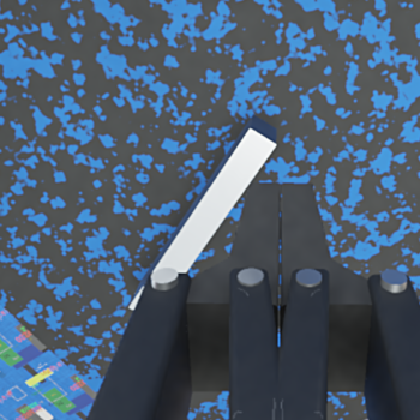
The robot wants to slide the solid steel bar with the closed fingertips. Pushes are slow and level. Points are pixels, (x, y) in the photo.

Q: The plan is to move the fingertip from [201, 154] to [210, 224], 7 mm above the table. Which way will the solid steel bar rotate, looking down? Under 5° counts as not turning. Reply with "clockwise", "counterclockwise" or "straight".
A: clockwise
